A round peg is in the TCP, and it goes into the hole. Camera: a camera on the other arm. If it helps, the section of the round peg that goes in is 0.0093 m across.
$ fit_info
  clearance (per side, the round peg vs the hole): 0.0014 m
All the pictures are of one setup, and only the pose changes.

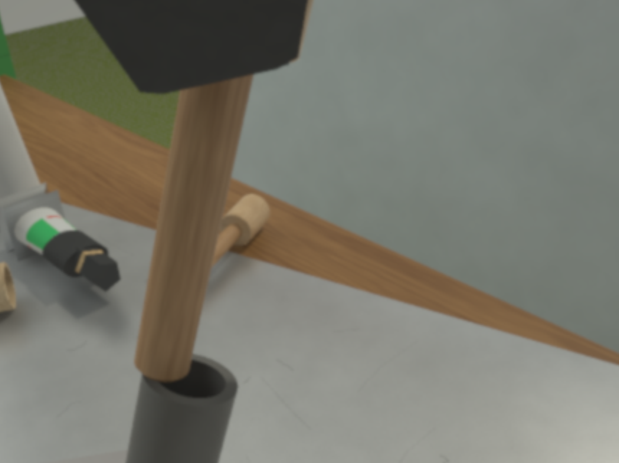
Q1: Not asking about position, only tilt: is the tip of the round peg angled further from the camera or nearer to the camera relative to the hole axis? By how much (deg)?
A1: Further, 2 deg
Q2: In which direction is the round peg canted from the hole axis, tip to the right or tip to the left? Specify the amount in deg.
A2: 0 deg
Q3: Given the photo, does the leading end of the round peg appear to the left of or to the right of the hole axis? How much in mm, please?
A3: Left, 5.2 mm
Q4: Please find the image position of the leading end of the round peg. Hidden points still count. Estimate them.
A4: x=160, y=369
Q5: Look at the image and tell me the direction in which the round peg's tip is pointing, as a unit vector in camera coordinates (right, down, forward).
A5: [-0.21, 0.86, 0.47]
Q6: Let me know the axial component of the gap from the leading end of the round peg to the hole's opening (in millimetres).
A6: 0.3 mm

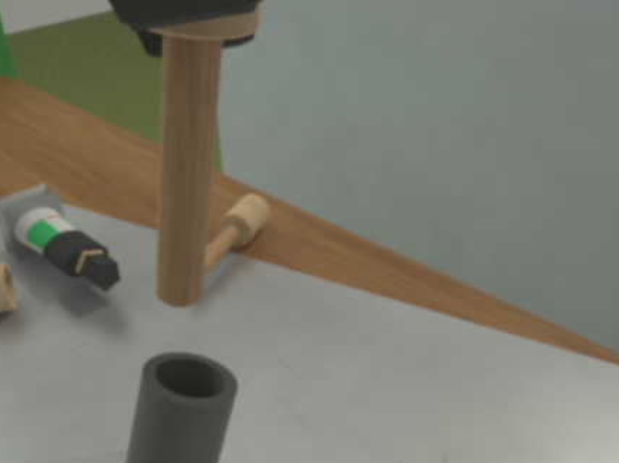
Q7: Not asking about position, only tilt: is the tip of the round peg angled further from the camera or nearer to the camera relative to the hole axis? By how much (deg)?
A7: Further, 11 deg
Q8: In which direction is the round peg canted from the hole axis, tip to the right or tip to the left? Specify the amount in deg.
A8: Right, 6 deg
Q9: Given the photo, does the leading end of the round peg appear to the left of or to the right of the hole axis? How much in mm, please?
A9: Left, 5.1 mm
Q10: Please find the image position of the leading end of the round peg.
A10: x=179, y=297
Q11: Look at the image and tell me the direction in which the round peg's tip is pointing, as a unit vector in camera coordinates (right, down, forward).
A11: [-0.09, 0.79, 0.61]
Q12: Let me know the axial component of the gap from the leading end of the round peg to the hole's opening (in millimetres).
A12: 2.3 mm

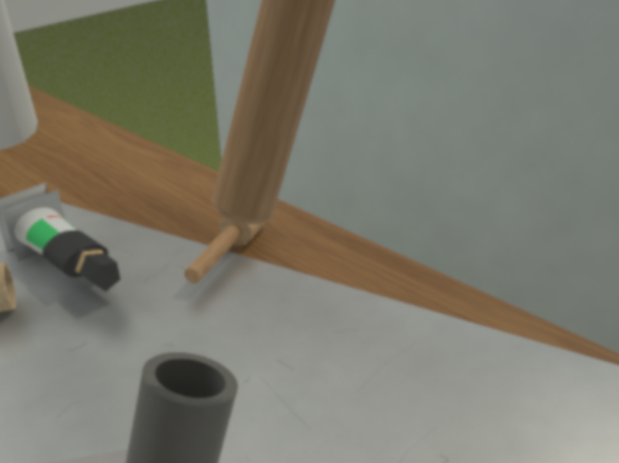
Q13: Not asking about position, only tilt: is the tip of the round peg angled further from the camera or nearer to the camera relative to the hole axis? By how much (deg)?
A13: 0 deg
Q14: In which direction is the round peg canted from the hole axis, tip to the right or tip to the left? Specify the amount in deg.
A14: Left, 2 deg
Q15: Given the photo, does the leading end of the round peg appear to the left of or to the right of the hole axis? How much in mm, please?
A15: Right, 2.0 mm
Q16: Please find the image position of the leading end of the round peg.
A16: x=240, y=215
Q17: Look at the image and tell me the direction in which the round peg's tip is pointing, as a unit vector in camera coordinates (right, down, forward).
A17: [-0.25, 0.87, 0.43]
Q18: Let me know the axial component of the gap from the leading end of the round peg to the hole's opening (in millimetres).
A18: 29.7 mm

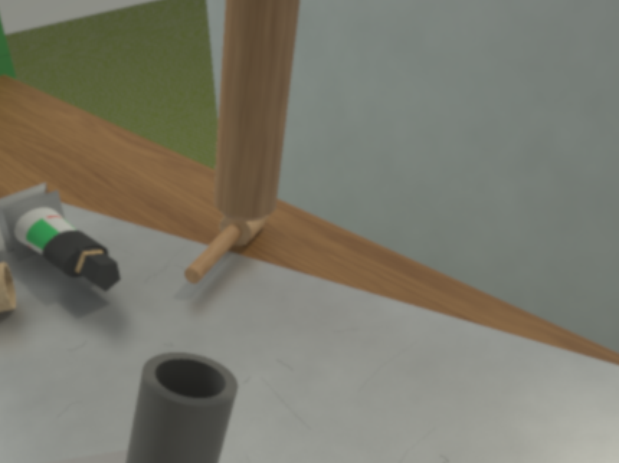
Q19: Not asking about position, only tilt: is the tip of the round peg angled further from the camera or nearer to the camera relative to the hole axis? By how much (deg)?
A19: Further, 8 deg
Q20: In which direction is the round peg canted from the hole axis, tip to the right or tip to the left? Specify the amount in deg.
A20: Right, 8 deg
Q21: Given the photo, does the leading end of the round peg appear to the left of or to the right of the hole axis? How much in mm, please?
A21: Right, 2.4 mm
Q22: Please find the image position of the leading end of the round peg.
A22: x=244, y=210
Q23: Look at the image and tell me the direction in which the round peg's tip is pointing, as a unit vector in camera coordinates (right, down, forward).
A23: [-0.07, 0.83, 0.56]
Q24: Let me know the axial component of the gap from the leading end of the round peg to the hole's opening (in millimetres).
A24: 30.4 mm

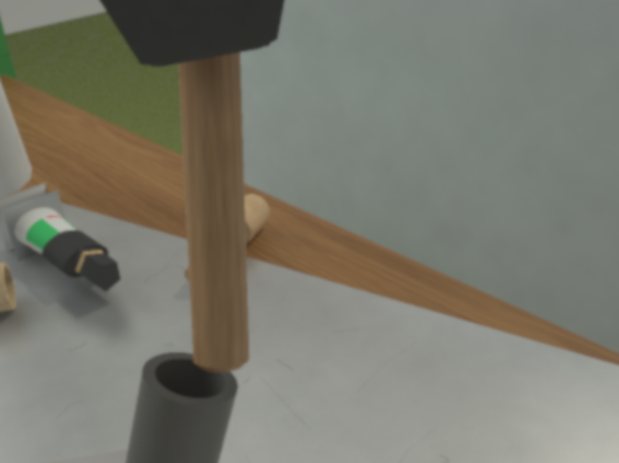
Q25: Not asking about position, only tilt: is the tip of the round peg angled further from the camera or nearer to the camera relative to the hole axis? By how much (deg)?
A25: Nearer, 12 deg
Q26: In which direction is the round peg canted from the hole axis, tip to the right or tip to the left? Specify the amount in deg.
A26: Right, 15 deg
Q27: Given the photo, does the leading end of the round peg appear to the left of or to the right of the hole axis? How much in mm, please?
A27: Right, 4.6 mm
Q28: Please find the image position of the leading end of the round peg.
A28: x=221, y=365
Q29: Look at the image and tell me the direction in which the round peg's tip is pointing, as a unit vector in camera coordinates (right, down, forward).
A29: [0.03, 0.97, 0.24]
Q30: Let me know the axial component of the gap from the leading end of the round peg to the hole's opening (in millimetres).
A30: 3.6 mm

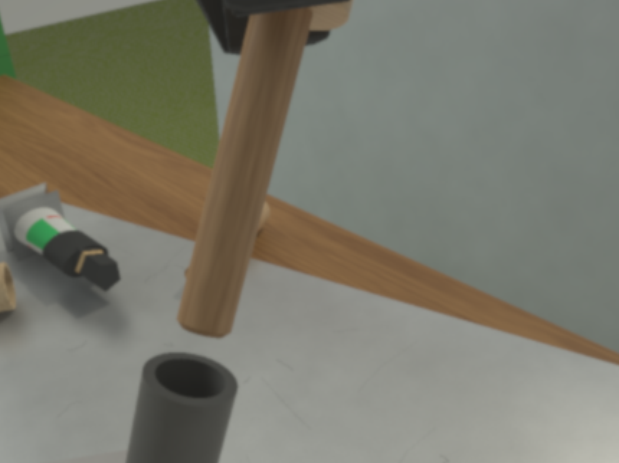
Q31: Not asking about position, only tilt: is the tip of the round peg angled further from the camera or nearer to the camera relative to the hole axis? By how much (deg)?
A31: Nearer, 17 deg
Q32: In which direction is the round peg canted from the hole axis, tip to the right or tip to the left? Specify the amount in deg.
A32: Left, 2 deg
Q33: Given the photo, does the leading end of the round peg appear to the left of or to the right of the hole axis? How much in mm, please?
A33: Right, 0.3 mm
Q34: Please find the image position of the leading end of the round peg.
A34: x=202, y=331
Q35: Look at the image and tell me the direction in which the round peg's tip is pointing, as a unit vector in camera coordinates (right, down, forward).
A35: [-0.25, 0.96, 0.16]
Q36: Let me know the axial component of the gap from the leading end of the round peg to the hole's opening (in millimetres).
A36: 8.2 mm

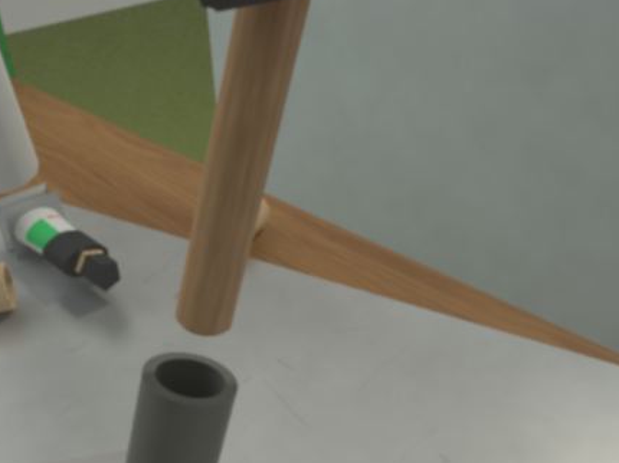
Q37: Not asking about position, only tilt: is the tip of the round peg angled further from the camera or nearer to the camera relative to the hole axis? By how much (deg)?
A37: 0 deg
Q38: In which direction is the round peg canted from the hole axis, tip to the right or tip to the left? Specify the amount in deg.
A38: 0 deg
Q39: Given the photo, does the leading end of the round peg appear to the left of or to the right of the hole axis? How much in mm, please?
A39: 0.0 mm
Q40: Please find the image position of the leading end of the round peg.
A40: x=202, y=325
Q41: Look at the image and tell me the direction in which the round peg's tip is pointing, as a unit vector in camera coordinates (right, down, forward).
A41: [-0.21, 0.87, 0.44]
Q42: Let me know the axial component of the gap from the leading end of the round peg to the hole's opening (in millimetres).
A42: 10.1 mm
